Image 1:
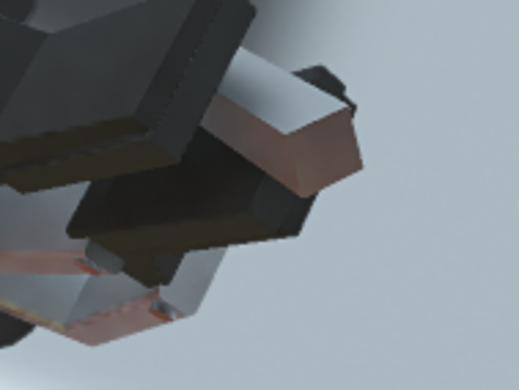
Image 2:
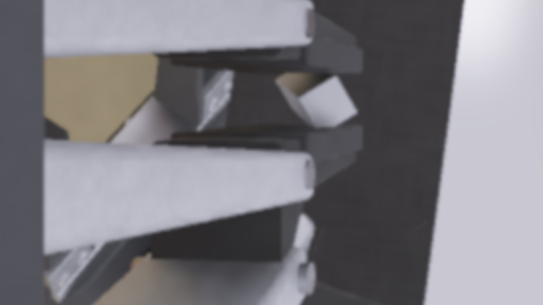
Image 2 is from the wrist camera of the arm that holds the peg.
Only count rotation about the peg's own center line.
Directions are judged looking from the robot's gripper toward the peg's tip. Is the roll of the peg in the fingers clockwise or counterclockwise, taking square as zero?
counterclockwise
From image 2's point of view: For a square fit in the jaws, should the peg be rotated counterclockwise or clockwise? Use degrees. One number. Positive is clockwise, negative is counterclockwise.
32
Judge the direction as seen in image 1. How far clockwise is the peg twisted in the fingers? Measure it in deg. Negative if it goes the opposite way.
32
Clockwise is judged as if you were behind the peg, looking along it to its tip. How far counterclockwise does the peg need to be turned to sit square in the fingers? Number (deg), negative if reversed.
-32
